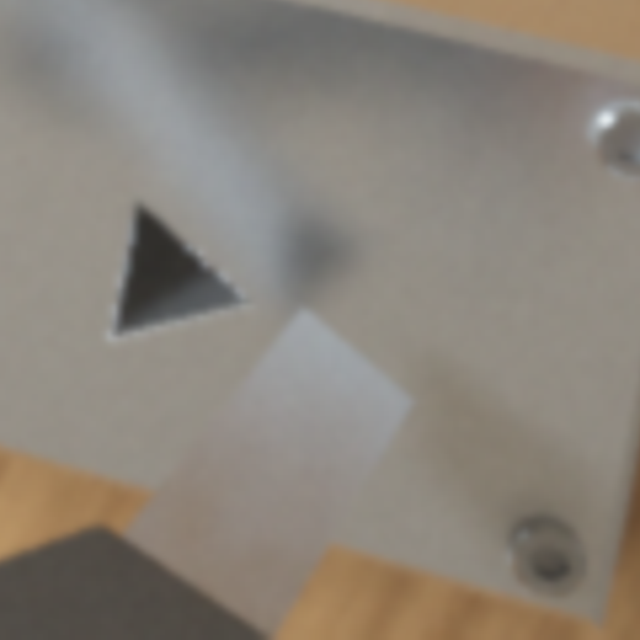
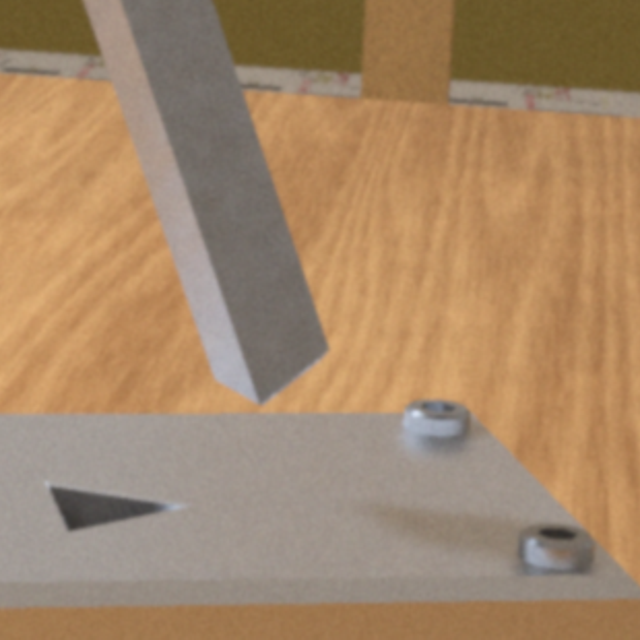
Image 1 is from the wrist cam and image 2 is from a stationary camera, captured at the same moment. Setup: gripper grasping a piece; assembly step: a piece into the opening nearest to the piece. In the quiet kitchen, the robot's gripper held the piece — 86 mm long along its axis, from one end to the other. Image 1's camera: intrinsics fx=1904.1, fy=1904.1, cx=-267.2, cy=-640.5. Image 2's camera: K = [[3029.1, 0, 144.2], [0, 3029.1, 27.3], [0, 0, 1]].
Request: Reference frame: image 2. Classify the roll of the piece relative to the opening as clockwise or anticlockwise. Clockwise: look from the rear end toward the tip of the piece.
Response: anticlockwise

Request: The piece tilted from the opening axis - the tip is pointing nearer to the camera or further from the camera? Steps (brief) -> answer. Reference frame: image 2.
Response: If it were straight, the piece would be seen about 75° from end-on
It's seen about 71° from end-on
Its rear end leans 75 - 71 = 4° nearer to the camera, so its tip points further from the camera
Answer: further

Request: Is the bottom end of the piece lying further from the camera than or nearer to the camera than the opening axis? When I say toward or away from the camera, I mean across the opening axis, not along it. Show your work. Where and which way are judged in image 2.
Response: Image 2: tip at [269, 383], opening at [102, 505]
Image 1: tip at [340, 377], opening at [166, 281]
Let g be the gap along the axis, d the offset away from image 2's camera, and s the offset to the right in image 2
s ≈ 12.1 mm
In image 2 it looks 9.7 mm out along the axis: 0.95 g + 0.3 d - 0.01 s = 9.7
In image 1 it looks 6.0 mm out along the axis: 0.43 g - 0.82 d + 0.37 s = 6.0
Solving: g = 9.4 mm, d = 3.1 mm
Answer: further

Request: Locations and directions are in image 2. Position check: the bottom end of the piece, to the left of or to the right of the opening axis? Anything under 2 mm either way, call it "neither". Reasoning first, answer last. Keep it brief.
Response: Tip at [269, 383], opening at [102, 505]
Gap along the axis ≈ 9.3 mm
Pushed straight in, it lands at [263, 501]
Its miss has a component of 160.5 px to the right
Scale that way ≈ 13.27 px/mm
Offset = 160.5 / 13.27 = 12.1 mm
Answer: right

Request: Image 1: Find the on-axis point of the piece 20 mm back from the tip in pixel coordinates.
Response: [258, 497]

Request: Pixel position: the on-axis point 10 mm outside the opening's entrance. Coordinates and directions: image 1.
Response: [169, 345]

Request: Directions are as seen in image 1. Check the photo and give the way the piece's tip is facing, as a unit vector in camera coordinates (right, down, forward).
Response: [0.54, 0.06, 0.84]

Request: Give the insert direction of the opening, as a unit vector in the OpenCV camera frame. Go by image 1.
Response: [0.20, -0.01, 0.98]

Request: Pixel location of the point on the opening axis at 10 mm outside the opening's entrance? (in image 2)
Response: [108, 376]

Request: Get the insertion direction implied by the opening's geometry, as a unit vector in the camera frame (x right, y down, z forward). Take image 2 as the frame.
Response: [-0.05, 0.99, 0.15]

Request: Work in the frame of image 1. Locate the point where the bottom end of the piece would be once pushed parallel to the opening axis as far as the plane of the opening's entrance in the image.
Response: [327, 315]

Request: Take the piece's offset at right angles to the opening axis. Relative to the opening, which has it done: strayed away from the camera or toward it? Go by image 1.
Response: away

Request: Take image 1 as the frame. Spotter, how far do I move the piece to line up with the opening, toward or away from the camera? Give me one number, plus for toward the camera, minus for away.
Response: +3.1 mm

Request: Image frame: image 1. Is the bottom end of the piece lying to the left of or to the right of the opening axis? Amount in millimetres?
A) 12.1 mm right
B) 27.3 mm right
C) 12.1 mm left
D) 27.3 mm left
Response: A

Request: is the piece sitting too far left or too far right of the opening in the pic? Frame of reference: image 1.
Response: too far right
